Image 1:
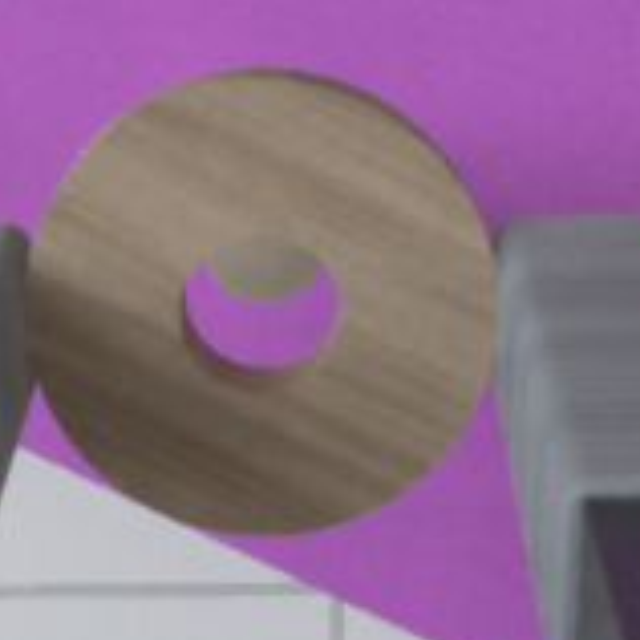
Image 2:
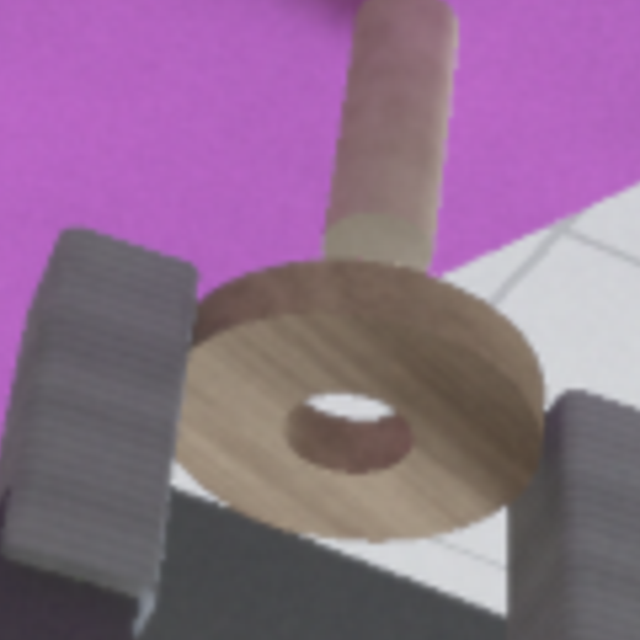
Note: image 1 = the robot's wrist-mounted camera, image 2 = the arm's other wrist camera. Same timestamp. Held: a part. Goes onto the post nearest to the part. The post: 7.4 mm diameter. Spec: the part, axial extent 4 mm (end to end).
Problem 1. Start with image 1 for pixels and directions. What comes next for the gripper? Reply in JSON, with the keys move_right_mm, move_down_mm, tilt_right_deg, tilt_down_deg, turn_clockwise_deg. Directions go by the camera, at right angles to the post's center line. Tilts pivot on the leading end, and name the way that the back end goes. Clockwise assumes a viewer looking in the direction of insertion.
{"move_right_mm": -0.3, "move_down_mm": -0.1, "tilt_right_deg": 0, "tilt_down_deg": 0, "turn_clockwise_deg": 0}
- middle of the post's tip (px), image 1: (263, 242)
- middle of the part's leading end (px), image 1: (263, 292)
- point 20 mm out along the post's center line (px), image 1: (250, 338)
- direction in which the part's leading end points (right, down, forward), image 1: [0.00, -0.23, 0.97]
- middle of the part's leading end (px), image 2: (355, 379)
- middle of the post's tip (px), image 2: (377, 250)
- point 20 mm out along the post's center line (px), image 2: (343, 498)
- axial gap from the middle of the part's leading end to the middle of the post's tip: 11 mm
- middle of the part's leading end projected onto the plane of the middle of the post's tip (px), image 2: (372, 248)
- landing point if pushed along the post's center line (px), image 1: (269, 244)
